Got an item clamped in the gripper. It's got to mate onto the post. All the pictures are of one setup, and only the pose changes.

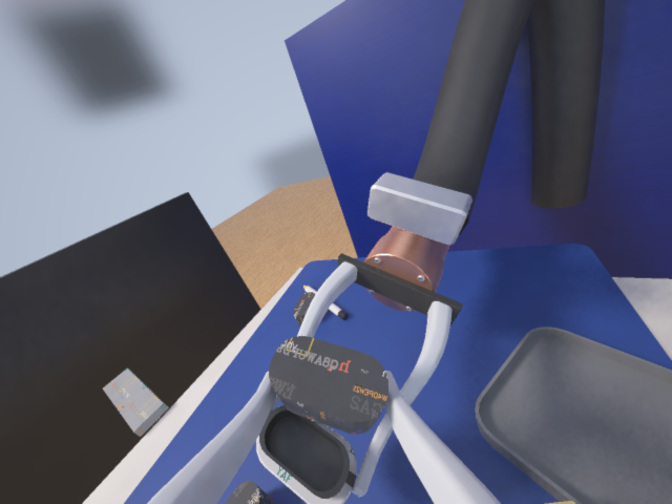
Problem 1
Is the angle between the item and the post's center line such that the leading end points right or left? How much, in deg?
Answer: 1 degree right
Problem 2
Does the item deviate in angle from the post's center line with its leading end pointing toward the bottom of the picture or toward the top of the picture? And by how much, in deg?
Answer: 1 degree up
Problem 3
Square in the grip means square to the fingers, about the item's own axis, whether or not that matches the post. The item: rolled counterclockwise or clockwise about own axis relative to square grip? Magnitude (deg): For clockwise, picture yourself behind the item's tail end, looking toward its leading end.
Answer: 17 degrees clockwise
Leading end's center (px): [329, 393]

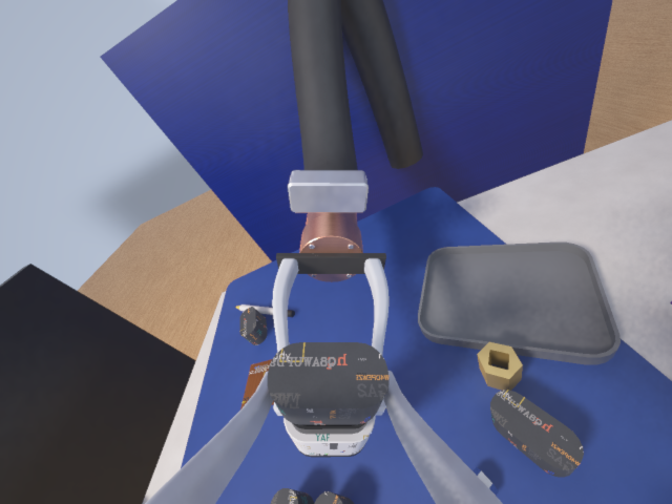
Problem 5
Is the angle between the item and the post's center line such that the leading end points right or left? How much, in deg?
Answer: 0 degrees
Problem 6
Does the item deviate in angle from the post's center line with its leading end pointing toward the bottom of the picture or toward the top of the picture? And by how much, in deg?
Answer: 0 degrees
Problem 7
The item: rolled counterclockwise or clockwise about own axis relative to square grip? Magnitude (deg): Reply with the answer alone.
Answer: 0 degrees
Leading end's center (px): [329, 393]

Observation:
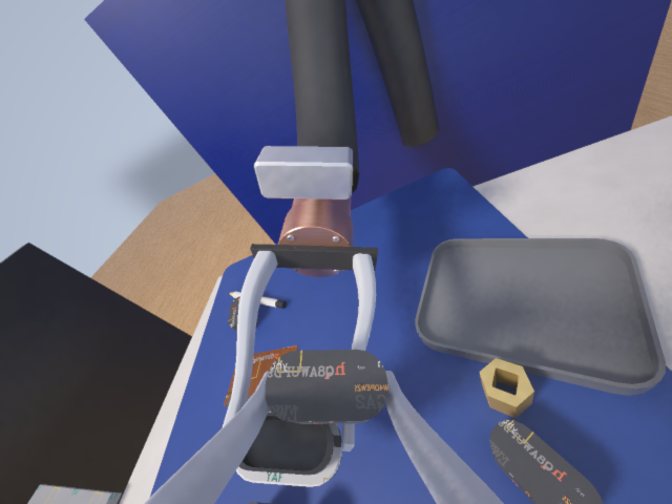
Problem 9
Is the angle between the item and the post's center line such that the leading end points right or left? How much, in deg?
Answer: 2 degrees right
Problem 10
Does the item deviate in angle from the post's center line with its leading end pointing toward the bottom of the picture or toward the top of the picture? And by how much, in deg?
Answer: 5 degrees up
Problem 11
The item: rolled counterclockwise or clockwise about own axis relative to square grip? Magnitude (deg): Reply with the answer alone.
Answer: 0 degrees
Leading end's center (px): [330, 392]

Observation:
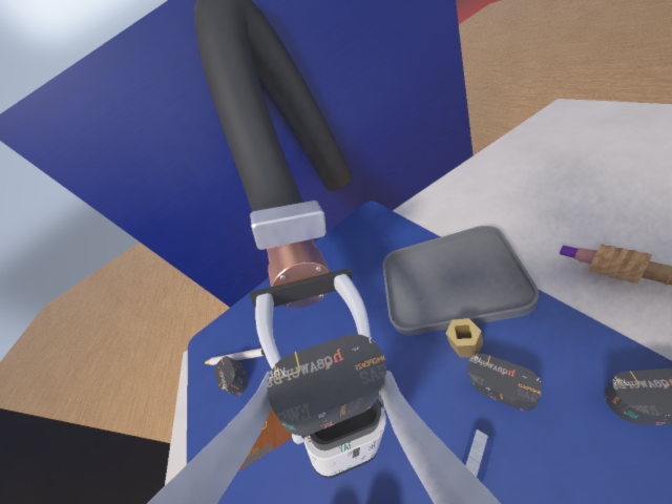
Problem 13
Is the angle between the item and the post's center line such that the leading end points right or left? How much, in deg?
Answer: 2 degrees left
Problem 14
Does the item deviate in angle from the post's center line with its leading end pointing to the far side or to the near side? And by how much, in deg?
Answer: 5 degrees to the far side
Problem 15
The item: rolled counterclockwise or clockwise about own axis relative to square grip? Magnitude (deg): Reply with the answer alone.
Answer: 19 degrees counterclockwise
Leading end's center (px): [329, 393]

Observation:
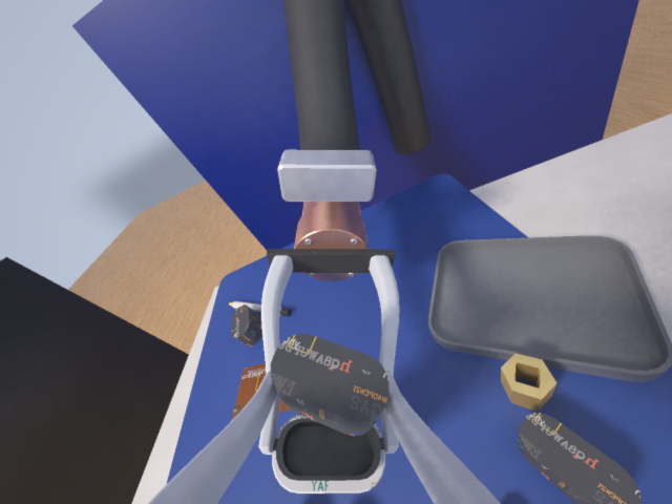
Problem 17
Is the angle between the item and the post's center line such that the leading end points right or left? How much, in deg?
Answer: 0 degrees
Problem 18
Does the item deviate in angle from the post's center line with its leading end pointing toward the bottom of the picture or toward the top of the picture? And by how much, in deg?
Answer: 2 degrees down
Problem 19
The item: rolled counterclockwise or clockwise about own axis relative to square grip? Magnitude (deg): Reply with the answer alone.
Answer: 20 degrees clockwise
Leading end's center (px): [329, 393]

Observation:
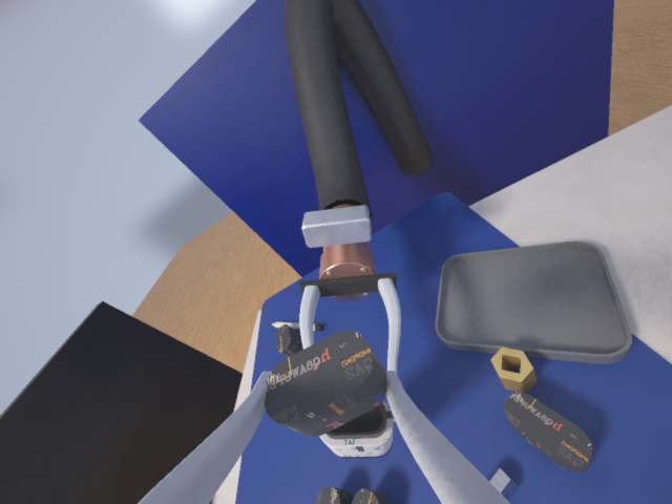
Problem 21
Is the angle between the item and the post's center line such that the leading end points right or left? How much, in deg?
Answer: 13 degrees right
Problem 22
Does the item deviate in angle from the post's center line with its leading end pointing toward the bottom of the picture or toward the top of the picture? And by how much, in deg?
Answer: 1 degree down
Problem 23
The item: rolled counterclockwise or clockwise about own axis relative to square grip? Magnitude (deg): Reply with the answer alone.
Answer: 18 degrees counterclockwise
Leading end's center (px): [339, 393]
